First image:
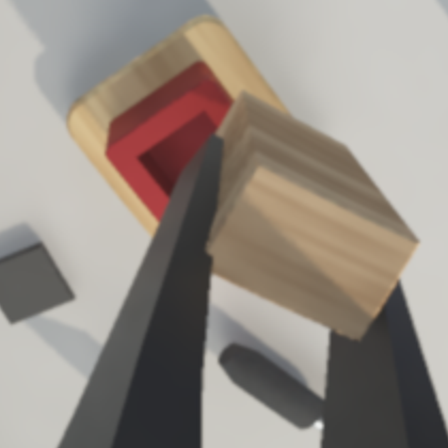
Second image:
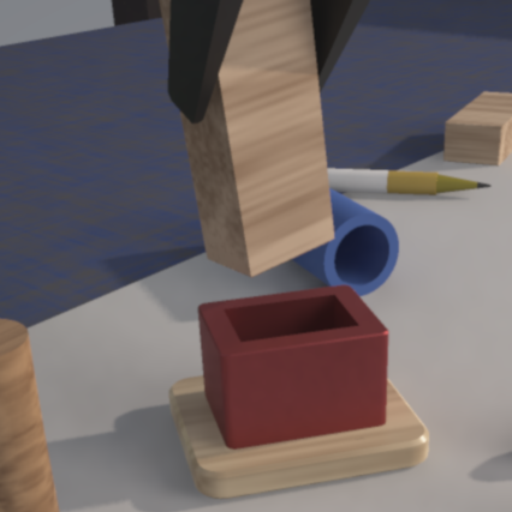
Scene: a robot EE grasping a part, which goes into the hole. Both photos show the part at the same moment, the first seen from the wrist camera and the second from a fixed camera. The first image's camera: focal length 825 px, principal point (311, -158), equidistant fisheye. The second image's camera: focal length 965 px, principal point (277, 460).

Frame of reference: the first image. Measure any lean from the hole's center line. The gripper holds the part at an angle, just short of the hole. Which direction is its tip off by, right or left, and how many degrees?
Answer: Right, 3 degrees

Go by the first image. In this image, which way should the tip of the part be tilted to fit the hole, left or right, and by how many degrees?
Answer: Left, 3 degrees

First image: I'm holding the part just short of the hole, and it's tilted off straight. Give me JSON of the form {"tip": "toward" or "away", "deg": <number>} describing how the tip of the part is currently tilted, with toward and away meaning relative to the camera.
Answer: {"tip": "away", "deg": 6}

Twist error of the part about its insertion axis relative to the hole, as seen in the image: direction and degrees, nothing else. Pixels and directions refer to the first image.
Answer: counterclockwise 25°

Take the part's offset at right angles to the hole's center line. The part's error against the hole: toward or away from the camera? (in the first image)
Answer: Toward

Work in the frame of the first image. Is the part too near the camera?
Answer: Yes

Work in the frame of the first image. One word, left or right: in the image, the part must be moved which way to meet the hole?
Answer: left

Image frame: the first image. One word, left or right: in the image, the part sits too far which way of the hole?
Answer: right
